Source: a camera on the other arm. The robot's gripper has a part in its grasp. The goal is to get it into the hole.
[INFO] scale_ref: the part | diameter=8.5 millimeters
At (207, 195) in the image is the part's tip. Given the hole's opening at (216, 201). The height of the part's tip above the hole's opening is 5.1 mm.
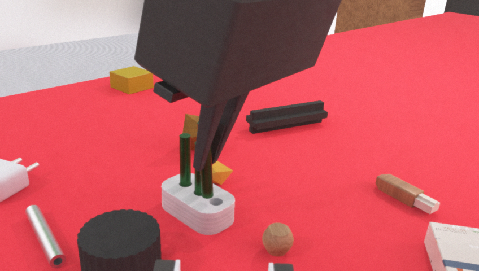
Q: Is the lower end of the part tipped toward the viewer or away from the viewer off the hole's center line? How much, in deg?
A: away, 3°
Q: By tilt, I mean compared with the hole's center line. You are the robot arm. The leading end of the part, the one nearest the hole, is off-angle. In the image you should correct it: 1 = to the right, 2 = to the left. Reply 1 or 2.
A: 2
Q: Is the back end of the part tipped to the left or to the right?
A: left
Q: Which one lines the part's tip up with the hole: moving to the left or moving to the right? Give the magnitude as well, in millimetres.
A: right, 6 mm
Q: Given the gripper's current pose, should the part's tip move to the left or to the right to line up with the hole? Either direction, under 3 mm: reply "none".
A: right
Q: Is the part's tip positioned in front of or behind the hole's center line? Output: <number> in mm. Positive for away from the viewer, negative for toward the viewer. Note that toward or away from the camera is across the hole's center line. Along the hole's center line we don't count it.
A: 0
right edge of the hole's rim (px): (222, 201)
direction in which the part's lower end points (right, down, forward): [0.02, 0.89, 0.46]
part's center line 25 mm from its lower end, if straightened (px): (208, 164)
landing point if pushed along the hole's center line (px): (207, 201)
